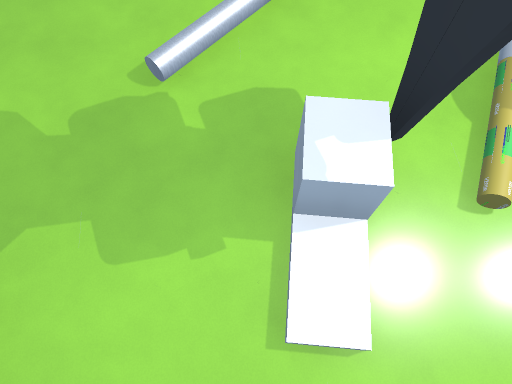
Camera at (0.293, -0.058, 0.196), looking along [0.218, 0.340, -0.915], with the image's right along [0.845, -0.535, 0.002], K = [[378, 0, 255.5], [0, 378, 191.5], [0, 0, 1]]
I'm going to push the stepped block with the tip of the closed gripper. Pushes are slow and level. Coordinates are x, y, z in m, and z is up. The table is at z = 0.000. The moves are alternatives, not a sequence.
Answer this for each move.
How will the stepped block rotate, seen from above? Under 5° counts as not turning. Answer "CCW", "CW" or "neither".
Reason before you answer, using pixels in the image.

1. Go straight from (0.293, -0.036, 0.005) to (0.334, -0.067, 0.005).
Center of mass: (334, 190)
Path: (228, 316) to (337, 326)
Looking along the push, its line passes 0.063 m right of the center of mass.
Pushing on the right turns it counterclockwise.
Answer: CCW

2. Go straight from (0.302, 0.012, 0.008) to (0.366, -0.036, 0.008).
Center of mass: (334, 190)
Path: (197, 225) to (351, 237)
Looking along the push, its line passes 0.019 m right of the center of mass.
Pushing on the right turns it counterclockwise.
Answer: CCW

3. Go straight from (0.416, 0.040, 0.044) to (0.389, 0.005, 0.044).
Center of mass: (334, 190)
Path: (351, 50) to (352, 121)
Looking along the push, its line passes 0.004 m left of the center of mass.
That leaves almost no lever to turn it.
Answer: neither

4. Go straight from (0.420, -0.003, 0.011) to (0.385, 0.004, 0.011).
Center of mass: (334, 190)
Path: (391, 138) to (335, 159)
Looking along the push, its line passes 0.021 m right of the center of mass.
Pushing on the right turns it counterclockwise.
Answer: CCW

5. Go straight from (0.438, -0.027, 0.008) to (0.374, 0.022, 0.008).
Center of mass: (334, 190)
Path: (441, 158) to (298, 147)
Looking along the push, its line passes 0.032 m right of the center of mass.
Pushing on the right turns it counterclockwise.
Answer: CCW
